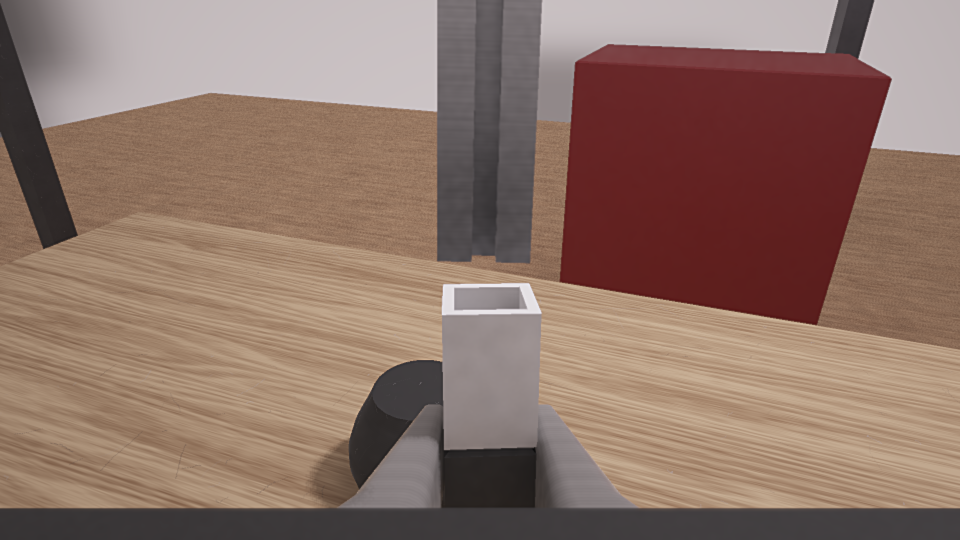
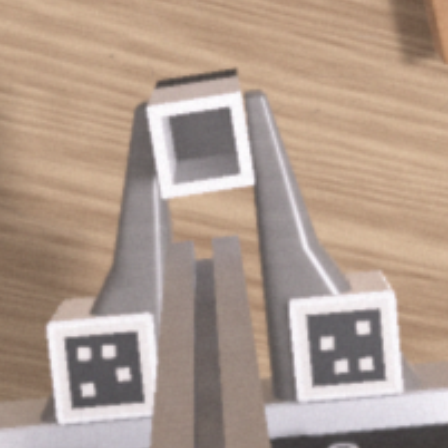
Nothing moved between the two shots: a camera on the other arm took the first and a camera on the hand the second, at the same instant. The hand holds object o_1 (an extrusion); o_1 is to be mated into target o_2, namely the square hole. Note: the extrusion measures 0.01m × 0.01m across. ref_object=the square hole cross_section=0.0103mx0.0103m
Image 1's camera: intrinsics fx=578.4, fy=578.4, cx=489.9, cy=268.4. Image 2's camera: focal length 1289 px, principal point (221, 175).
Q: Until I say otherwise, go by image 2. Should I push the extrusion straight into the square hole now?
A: Not yet. Roll the extrusion 3° anticlockwise, as seen from its tail end. Shift the extrusion 0.1 cm to the left and 1.6 cm toward the top of the picture. Then slide it straight in.
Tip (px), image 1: (483, 250)
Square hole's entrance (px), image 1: (488, 297)
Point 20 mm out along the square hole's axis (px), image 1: (489, 161)
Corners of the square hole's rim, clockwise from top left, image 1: (453, 287), (519, 286), (527, 309), (454, 310)
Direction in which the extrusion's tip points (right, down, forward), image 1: [-0.03, 0.96, 0.27]
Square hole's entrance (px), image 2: (201, 145)
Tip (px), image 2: (206, 273)
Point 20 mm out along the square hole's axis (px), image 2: (199, 171)
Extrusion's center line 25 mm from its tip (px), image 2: (208, 327)
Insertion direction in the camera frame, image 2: [0.00, -0.19, 0.98]
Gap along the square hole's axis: 1.1 cm
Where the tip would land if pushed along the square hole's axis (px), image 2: (207, 253)
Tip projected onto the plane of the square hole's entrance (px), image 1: (483, 341)
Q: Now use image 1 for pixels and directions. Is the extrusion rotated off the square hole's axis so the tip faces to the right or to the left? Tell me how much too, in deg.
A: 1° left
